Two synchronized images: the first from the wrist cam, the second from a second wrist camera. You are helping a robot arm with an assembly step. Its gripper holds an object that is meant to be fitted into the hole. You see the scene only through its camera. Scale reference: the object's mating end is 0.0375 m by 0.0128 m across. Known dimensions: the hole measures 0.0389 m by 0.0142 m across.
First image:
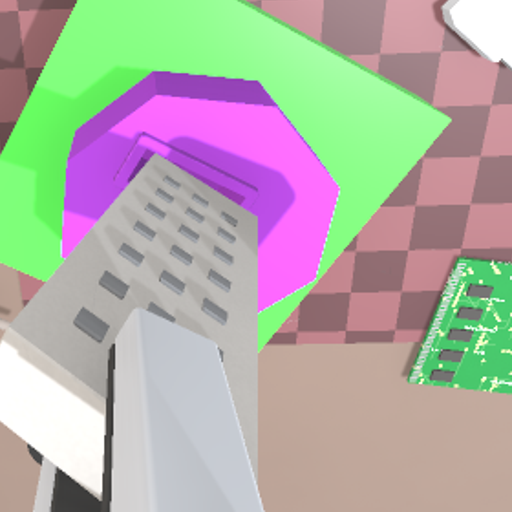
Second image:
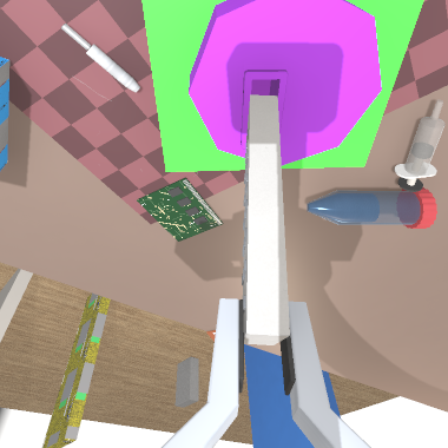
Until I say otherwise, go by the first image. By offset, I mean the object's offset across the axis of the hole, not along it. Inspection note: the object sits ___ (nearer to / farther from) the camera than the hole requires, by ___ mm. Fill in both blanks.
Nearer to, 1.7 mm
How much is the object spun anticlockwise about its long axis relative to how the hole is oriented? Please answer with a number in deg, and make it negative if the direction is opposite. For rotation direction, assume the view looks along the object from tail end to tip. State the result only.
1
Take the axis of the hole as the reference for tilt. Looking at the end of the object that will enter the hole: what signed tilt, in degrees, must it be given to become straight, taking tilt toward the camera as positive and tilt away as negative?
16°
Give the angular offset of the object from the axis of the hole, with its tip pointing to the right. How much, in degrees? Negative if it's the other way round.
10
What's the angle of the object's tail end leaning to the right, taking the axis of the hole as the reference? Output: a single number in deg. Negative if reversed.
-10
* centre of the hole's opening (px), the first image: (186,189)
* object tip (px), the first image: (195,199)
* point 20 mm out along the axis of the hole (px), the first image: (192,225)
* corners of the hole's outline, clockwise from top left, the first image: (146,148), (246,197), (224,228), (126,181)
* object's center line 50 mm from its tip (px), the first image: (168,272)
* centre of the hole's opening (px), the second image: (262,113)
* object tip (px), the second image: (260,121)
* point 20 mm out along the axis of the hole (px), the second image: (269,133)
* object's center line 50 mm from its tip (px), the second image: (261,210)
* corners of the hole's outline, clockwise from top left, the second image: (252,79), (280,79), (272,143), (247,143)
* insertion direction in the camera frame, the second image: [-0.05, -0.62, 0.78]
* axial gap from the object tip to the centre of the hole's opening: 9.4 mm
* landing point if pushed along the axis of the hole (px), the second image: (257,112)
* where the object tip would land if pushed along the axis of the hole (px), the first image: (192,184)
